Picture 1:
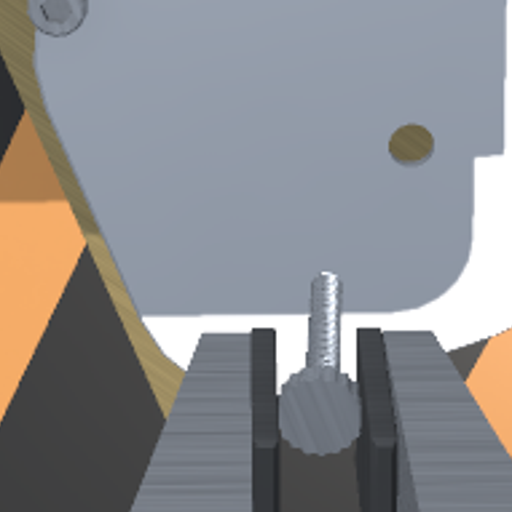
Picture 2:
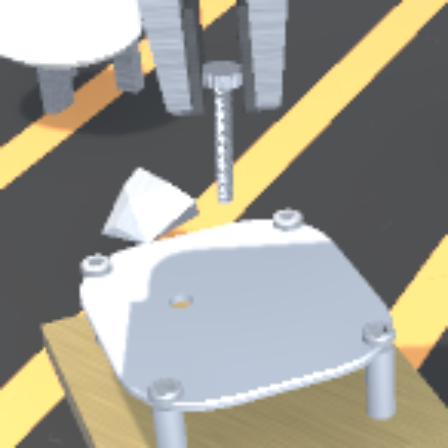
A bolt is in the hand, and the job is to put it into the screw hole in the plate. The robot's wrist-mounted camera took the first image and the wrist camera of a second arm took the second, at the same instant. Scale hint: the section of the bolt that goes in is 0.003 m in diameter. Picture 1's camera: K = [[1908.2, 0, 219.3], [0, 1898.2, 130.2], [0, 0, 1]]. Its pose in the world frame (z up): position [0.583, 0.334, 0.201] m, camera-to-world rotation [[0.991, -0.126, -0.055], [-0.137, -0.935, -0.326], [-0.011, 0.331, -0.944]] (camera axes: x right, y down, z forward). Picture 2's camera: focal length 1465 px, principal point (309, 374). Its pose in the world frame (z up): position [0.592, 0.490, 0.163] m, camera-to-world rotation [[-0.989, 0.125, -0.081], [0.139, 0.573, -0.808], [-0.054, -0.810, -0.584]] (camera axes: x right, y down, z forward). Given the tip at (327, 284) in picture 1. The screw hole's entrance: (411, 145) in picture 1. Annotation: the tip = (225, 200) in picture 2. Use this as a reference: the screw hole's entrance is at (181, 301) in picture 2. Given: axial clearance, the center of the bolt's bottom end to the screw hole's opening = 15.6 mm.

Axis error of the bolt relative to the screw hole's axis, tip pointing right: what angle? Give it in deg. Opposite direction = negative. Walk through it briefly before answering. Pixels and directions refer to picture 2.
Tip at (225, 200)
20 mm back along its center line: (222, 95)
If it were straight, that would be at (214, 97)
The difference has a component of 8.1 px right
At about 5.92 px/mm, that's 8.1 / 5.92 = 1.4 mm
Its tail end leans asin(1.4 / 20) = 4° that way, so its tip points left
=> -4

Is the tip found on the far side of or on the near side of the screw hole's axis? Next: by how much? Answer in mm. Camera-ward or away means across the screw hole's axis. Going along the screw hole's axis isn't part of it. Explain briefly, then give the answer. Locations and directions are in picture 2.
Picture 2: tip at (225, 200), screw hole at (181, 301)
Picture 1: tip at (327, 284), screw hole at (411, 145)
Let g be the gap along the axis, d the offset away from picture 2's camera, and s the offset to the right in picture 2
s ≈ 9.8 mm
In picture 2 it looks 16.9 mm out along the axis: 0.84 g + 0.54 d - 0.01 s = 16.9
In picture 1 it looks 10.7 mm out along the axis: 0.35 g + 0.93 d - 0.14 s = 10.7
Solving: g = 15.7 mm, d = 7.1 mm
=> far side, 7.1 mm

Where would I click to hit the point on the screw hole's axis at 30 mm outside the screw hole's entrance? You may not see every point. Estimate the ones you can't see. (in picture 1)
(441, 265)

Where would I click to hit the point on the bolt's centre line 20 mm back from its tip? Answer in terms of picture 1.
(321, 388)

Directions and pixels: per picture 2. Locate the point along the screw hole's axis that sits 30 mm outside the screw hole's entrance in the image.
(162, 151)

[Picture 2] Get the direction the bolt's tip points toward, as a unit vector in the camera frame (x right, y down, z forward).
[-0.01, 0.83, 0.56]

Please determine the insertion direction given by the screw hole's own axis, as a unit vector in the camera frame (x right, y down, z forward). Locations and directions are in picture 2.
[0.05, 0.81, 0.58]

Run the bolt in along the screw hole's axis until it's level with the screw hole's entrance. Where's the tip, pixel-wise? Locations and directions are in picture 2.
(232, 274)

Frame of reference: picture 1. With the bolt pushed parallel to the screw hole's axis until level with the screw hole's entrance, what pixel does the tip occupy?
(320, 222)
